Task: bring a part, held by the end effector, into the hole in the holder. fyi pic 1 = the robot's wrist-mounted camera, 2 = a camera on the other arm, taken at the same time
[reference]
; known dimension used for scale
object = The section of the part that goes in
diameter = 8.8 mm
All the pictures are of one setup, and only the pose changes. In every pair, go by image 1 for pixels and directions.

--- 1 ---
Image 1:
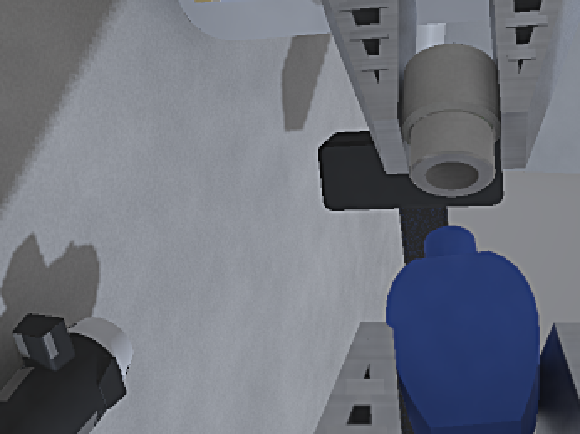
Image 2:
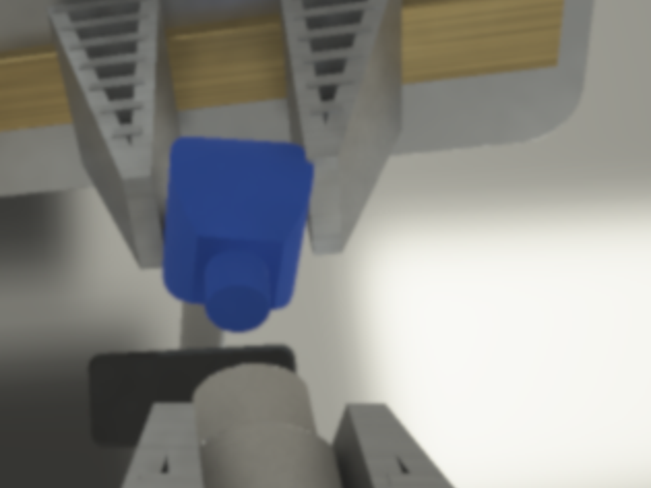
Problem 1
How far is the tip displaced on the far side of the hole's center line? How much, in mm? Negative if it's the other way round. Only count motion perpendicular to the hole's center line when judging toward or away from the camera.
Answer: 5
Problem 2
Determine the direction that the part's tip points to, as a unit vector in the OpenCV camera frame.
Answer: [-0.01, -0.70, 0.72]

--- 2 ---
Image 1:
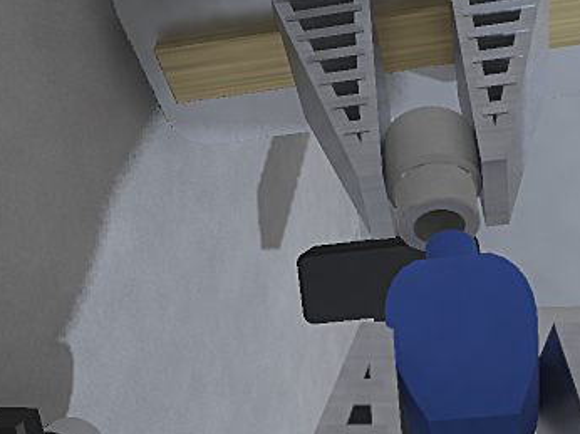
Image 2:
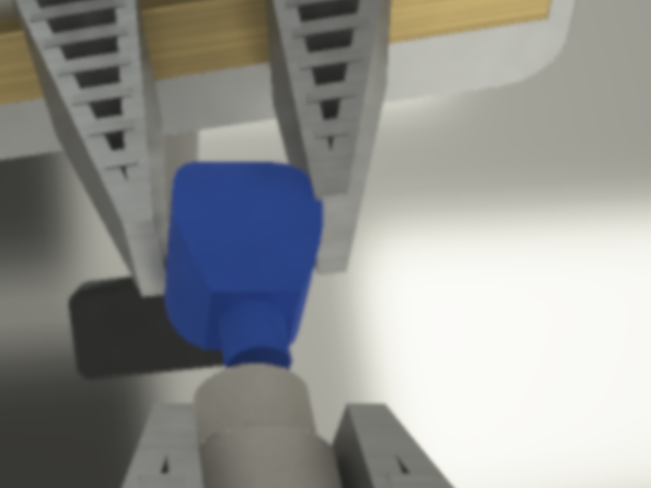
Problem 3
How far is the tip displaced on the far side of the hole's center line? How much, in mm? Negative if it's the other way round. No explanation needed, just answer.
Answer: 1
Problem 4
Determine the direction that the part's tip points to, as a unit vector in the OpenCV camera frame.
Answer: [0.01, -0.65, 0.76]

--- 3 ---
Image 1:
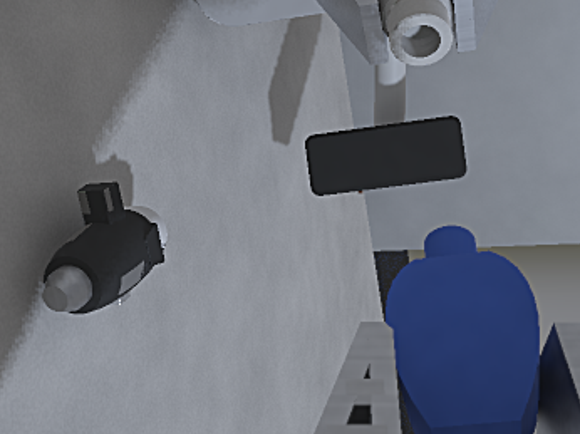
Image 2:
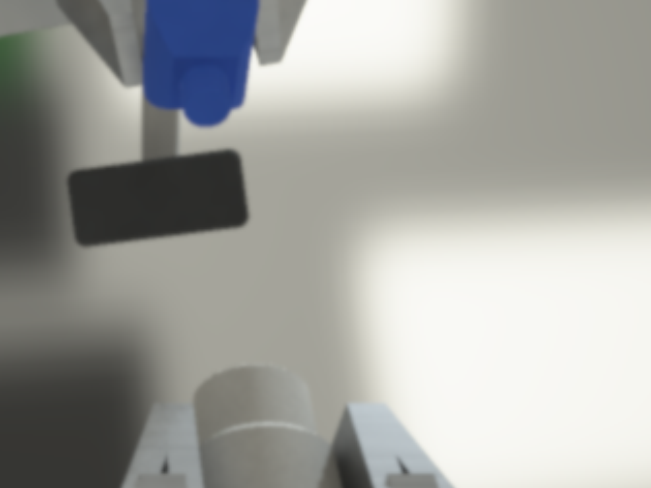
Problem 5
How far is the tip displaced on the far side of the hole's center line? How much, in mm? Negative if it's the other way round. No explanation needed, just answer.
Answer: 0
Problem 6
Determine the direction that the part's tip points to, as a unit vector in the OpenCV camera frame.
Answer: [-0.01, -0.70, 0.72]
